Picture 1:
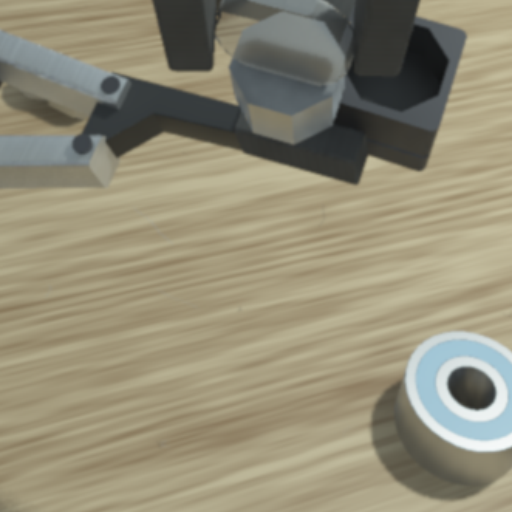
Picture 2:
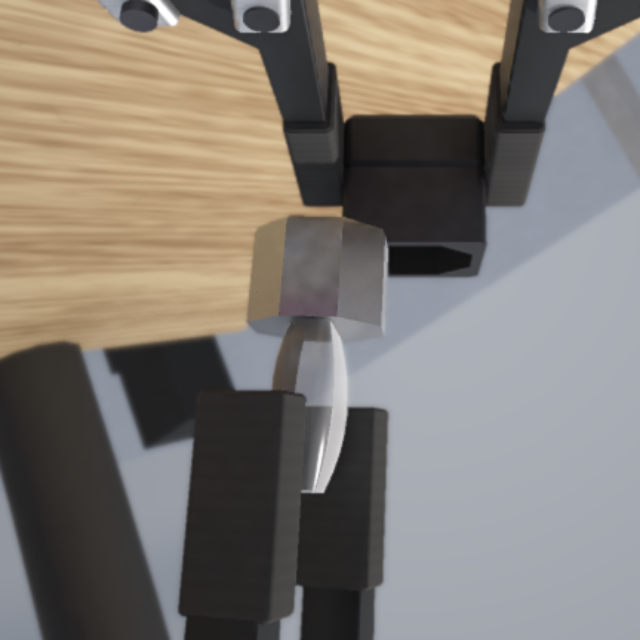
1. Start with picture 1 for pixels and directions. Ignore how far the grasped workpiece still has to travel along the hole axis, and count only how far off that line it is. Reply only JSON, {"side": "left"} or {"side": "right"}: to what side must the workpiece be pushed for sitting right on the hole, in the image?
{"side": "right"}
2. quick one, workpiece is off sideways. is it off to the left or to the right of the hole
to the left
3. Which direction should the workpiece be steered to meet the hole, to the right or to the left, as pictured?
It should be steered to the right.
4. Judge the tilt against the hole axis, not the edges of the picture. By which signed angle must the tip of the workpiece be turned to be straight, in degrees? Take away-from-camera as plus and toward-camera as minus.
-2°
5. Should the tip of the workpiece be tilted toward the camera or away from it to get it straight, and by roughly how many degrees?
Toward the camera, 2°
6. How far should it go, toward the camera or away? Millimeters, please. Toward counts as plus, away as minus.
-10 mm
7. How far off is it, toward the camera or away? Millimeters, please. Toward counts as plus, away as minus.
+10 mm
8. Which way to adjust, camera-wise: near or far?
Far.
